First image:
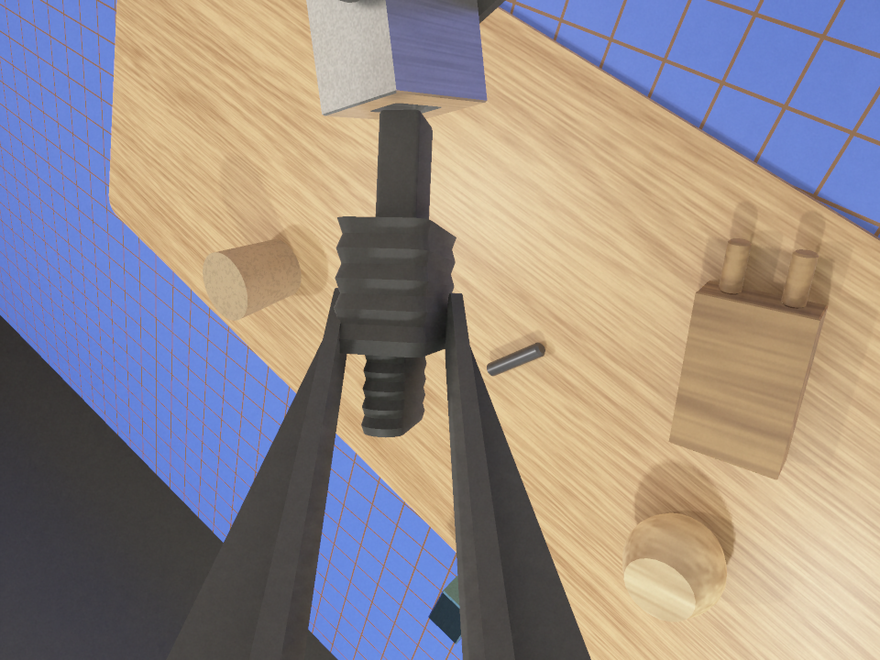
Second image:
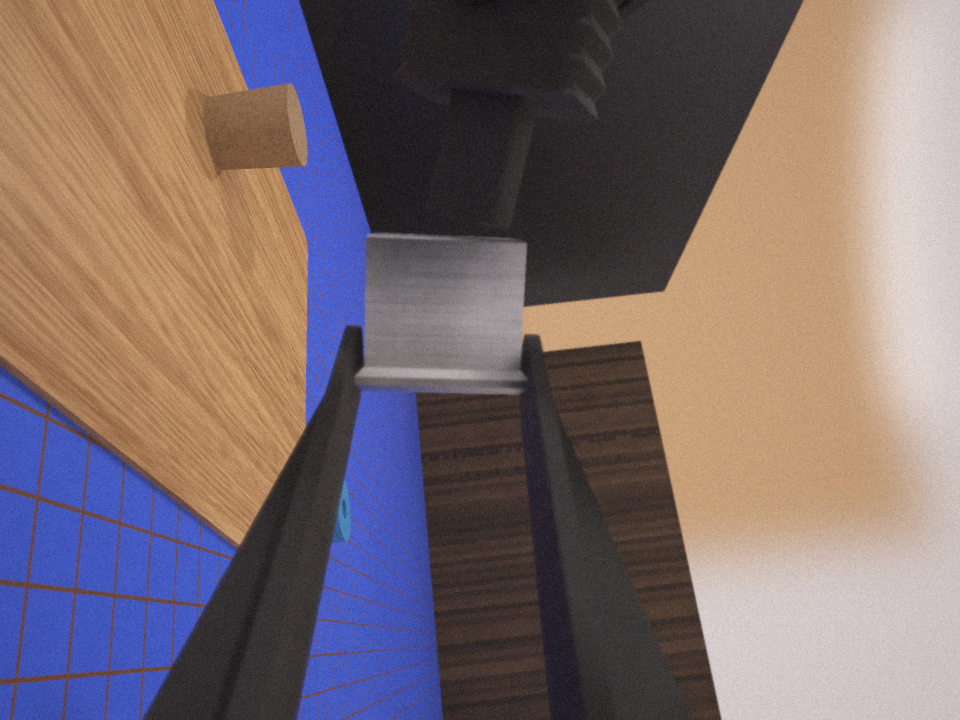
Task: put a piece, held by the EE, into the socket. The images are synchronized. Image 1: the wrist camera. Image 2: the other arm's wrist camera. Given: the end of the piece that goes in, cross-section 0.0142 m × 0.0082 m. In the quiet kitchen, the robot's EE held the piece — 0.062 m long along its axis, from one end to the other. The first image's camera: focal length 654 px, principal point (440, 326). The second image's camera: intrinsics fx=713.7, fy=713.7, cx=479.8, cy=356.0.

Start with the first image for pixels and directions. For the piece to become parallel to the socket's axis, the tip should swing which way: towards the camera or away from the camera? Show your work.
If it were straight, the piece would be seen about 81° from end-on
It's seen about 75° from end-on
Its rear end leans 81 - 75 = 6° towards the camera, so its tip points away from the camera
Answer: towards
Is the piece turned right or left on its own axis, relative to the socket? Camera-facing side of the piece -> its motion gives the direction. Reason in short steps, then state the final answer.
Across its tip, its midline runs from (388, 119) to (426, 119)
Matched to the socket, that would run from (393, 122) to (421, 116)
So it's rolled about 31° right
Answer: right
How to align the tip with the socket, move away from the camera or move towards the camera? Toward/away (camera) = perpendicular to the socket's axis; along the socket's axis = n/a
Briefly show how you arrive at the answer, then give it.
The first image: tip at (407, 119), socket at (406, 109)
The second image: tip at (467, 221), socket at (445, 236)
Let g be the gap along the axis, d the offset away from the first image's camera, and s the offset to the right in the first image
s ≈ -0.1 mm
In the first image it looks 2.0 mm out along the axis: 0.98 g + 0.18 d = 2.0
In the second image it looks 3.9 mm across the axis (right is positive): -0.75 d - 0.66 s = 3.9
Solving: g = 3.0 mm, d = -5.1 mm
Answer: away
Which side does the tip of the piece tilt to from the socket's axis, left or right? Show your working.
Tip at (407, 119)
50 mm back along its center line: (397, 366)
If it were straight, that would be at (436, 361)
The difference has a component of 38.4 px left
At about 4.8 px/mm, that's 38.4 / 4.8 = 8.0 mm
Its rear end leans asin(8.0 / 50) = 9° that way, so its tip points right
Answer: right
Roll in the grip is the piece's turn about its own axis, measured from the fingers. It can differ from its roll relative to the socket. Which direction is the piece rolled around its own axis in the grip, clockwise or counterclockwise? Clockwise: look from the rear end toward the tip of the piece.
counterclockwise
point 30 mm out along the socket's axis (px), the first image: (423, 253)
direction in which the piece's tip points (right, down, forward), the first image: [0.04, -1.00, -0.04]
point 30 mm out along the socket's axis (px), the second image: (450, 66)
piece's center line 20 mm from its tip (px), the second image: (492, 109)
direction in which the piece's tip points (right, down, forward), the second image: [-0.22, 0.97, 0.12]
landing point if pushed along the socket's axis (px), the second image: (467, 237)
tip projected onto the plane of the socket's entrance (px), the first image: (405, 104)
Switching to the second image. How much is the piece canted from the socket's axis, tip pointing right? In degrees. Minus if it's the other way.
-11
